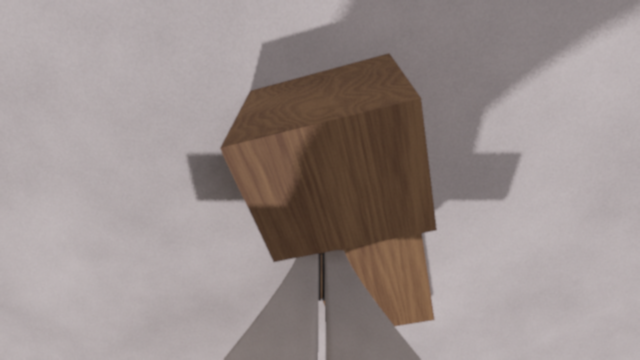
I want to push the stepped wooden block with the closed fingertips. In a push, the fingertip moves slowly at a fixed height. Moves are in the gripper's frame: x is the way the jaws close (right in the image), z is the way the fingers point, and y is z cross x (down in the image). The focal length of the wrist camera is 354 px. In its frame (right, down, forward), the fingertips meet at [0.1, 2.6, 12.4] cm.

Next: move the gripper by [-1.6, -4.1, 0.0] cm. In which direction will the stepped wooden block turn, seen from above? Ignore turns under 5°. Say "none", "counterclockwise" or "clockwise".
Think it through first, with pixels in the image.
The push goes from [321, 254] to [266, 151].
In the image, it goes mostly up.
The center of mass is at [349, 201].
The push's line passes left of the center of mass.
Pushing up, left of the center of mass, turns it clockwise.
Answer: clockwise
